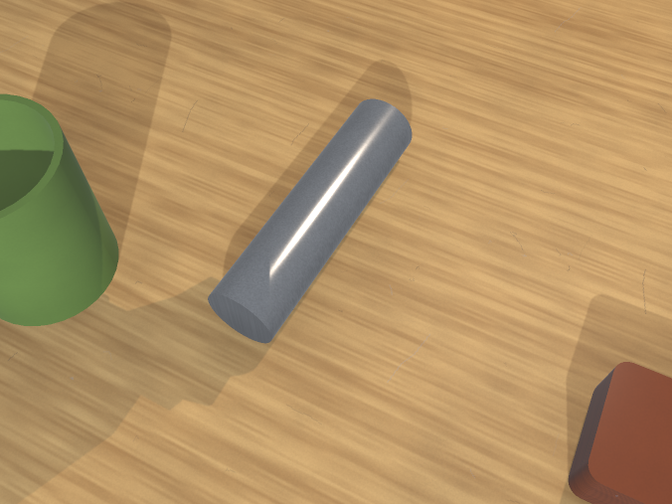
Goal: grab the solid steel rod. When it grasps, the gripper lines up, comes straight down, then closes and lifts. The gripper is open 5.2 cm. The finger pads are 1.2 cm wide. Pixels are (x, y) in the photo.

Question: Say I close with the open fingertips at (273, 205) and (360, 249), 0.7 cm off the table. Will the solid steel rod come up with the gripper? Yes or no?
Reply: Yes
